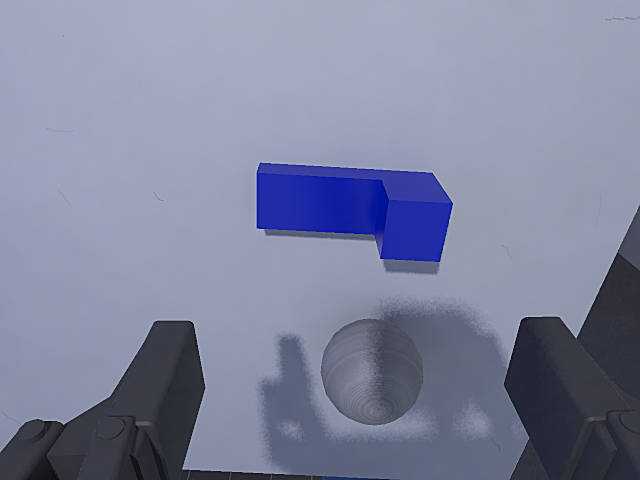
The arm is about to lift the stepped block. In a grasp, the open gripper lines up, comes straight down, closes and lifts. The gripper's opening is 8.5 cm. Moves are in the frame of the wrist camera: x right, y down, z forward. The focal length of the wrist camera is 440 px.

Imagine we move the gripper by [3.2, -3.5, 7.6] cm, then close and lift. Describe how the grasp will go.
It's held firmly, and lifts cleanly.

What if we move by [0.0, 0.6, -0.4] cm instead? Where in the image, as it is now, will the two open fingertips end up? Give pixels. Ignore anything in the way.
[195, 381] and [518, 378]

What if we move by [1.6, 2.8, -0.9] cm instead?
[252, 475] and [587, 471]

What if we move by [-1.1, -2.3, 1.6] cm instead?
[177, 269] and [452, 267]
